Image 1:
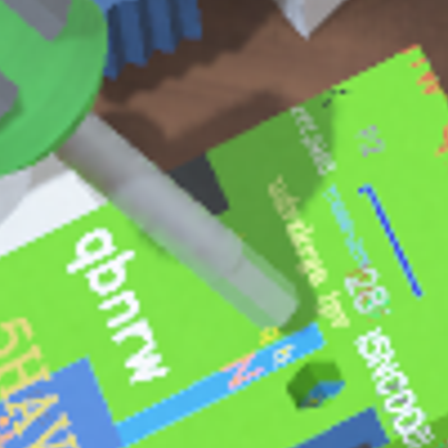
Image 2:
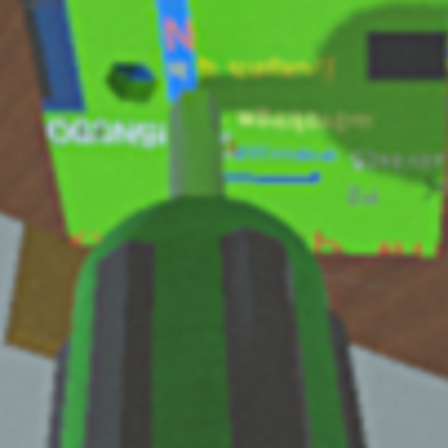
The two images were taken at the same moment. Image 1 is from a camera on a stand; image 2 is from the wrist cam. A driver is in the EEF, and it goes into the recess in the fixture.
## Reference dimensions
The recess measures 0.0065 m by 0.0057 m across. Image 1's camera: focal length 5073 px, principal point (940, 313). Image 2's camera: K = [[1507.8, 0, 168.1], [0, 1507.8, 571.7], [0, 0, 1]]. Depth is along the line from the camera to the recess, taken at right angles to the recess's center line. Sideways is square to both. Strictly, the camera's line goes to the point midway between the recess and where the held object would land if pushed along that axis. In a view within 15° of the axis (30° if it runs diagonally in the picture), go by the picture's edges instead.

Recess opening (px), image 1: (315, 384)
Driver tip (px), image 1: (280, 309)
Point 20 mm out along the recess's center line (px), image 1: (248, 279)
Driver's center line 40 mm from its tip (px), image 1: (29, 96)
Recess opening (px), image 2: (131, 82)
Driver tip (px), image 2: (194, 108)
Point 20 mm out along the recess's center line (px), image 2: (99, 207)
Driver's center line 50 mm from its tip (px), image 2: (202, 360)
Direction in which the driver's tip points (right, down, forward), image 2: [0.00, -0.66, 0.76]
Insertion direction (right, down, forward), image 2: [0.15, -0.83, 0.54]
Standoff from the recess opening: 4.0 mm
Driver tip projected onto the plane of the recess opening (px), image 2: (199, 84)
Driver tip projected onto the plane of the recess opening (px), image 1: (293, 330)

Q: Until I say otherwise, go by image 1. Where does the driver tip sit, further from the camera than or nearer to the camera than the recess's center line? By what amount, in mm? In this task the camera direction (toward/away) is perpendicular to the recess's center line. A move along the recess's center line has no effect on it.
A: Further, 7.6 mm

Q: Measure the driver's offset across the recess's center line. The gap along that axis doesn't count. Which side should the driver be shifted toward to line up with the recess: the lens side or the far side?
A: the lens side

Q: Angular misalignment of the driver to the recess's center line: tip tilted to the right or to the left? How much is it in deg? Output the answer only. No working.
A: Right, 14°

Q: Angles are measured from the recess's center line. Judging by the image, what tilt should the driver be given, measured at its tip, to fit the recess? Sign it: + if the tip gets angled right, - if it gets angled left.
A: -14°

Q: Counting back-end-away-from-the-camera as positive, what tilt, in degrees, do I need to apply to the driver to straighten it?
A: -12 degrees

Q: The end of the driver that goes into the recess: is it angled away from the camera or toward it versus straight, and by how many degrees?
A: Toward the camera, 12°

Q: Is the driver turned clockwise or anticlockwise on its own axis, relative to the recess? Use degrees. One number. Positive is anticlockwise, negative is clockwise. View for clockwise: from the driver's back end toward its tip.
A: -5

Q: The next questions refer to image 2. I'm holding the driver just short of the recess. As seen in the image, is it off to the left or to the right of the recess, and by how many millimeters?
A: To the right, 7.4 mm
